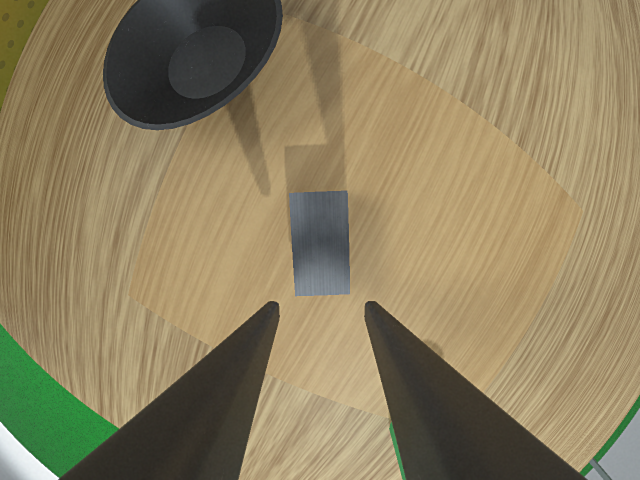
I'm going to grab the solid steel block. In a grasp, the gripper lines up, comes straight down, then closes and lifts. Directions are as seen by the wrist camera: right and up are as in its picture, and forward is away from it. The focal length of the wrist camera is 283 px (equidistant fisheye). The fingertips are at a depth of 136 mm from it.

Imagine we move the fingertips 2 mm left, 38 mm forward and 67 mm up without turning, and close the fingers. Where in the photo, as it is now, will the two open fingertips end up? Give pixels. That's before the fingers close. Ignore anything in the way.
[284, 188] and [351, 188]

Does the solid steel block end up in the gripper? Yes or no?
Yes
